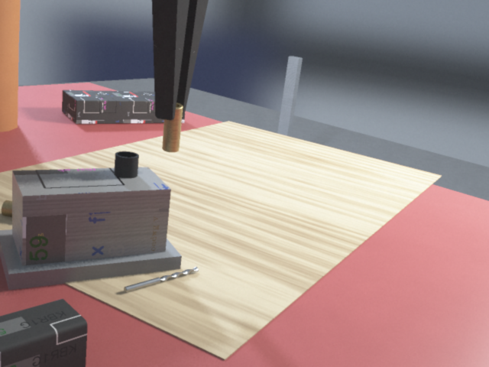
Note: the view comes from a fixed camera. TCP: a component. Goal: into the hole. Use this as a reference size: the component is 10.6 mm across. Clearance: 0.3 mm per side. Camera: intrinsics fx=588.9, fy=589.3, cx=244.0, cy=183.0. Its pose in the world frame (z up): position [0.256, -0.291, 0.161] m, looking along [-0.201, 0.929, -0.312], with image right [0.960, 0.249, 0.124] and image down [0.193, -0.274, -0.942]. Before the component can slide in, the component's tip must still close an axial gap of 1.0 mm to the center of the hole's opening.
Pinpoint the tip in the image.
(170, 148)
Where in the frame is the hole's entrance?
(127, 154)
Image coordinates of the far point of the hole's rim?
(127, 151)
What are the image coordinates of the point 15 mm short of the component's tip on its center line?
(172, 126)
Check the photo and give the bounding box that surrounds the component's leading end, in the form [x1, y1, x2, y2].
[162, 145, 179, 152]
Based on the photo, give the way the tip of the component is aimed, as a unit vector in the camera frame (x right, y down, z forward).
[-0.13, 0.87, 0.47]
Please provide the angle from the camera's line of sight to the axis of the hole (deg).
73°
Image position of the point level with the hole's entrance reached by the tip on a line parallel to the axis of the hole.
(170, 150)
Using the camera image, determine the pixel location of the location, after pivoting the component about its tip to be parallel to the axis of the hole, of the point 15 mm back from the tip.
(172, 125)
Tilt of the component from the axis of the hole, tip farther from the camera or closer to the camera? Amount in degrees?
farther, 10°
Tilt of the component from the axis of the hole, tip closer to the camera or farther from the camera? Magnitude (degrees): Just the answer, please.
farther, 10°
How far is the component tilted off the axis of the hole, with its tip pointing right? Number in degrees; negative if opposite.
1
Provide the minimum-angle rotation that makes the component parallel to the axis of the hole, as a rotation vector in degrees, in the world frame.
[-9, -3, 0]
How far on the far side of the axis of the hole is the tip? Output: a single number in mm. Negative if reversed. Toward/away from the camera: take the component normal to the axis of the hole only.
16.4
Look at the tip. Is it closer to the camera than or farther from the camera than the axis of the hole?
farther
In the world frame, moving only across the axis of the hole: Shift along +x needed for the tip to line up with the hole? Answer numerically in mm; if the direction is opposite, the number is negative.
-17.6
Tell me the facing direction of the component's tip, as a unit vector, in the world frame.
[-0.05, 0.16, -0.99]
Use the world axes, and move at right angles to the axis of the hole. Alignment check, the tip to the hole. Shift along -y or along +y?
-y
